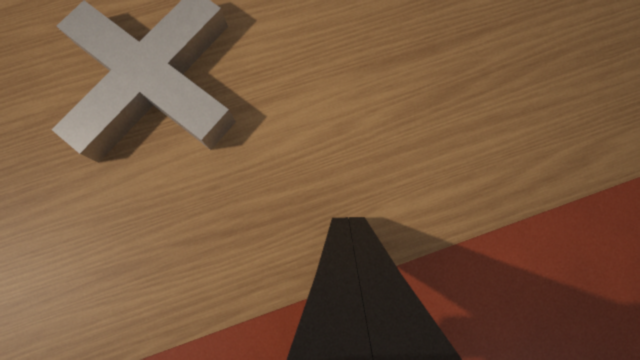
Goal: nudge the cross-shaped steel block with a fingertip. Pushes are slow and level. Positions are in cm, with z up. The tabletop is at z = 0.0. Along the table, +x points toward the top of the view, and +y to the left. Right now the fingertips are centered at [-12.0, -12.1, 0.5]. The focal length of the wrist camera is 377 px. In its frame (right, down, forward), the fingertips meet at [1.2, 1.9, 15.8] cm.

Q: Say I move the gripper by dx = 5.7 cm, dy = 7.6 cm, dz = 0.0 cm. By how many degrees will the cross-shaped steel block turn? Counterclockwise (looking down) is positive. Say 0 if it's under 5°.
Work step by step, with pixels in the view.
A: The push goes from [348, 224] to [178, 100].
In the view, it goes mostly left.
The center of mass is at [146, 74].
The push's line passes through the center of mass.
Pushing left, through the center of mass, slides it with almost no turn.
Answer: 0

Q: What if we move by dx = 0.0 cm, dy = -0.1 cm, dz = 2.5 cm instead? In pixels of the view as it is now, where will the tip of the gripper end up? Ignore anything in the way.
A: [356, 215]

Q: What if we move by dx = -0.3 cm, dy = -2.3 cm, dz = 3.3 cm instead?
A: [424, 221]

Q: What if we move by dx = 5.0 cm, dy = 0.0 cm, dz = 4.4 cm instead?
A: [352, 59]

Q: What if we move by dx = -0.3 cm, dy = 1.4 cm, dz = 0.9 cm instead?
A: [312, 228]
